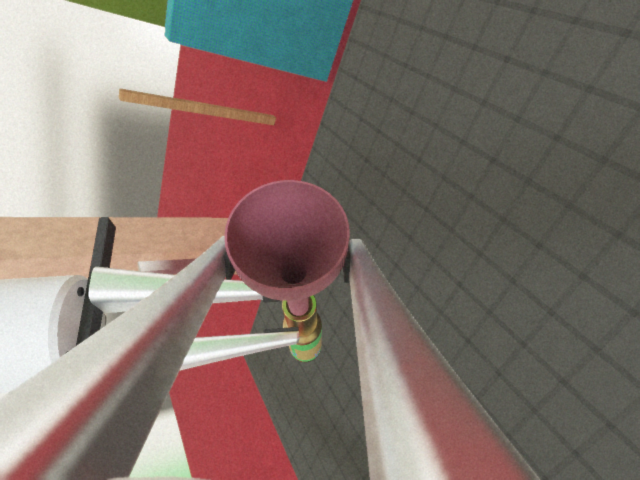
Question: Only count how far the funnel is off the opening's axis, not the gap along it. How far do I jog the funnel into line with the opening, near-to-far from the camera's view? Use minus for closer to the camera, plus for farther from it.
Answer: +4 mm

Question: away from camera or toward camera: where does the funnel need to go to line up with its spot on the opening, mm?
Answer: away from camera, 4 mm
